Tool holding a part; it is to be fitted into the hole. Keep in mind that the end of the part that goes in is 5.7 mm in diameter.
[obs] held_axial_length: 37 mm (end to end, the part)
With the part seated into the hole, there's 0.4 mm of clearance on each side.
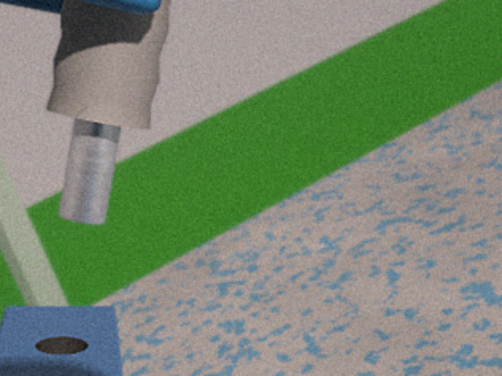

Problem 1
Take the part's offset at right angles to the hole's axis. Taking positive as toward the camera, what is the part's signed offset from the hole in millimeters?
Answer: -2.1 mm
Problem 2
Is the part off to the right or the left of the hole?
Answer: It's off to the right.
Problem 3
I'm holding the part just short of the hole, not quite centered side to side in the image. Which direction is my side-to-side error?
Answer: Rightward.
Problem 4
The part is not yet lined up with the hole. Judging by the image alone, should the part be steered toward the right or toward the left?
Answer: Toward the left
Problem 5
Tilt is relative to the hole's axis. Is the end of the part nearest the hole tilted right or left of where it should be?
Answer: left
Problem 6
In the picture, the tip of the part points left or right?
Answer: left
